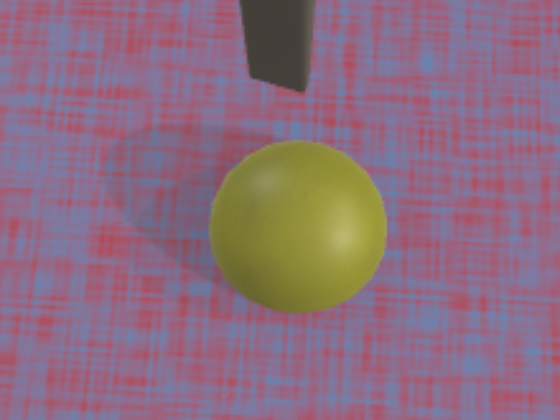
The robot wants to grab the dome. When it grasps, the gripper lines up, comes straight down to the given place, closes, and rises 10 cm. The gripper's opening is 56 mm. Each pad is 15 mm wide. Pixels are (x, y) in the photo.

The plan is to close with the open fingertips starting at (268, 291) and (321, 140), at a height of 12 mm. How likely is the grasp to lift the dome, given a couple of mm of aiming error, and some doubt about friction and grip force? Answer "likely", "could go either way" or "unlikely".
could go either way
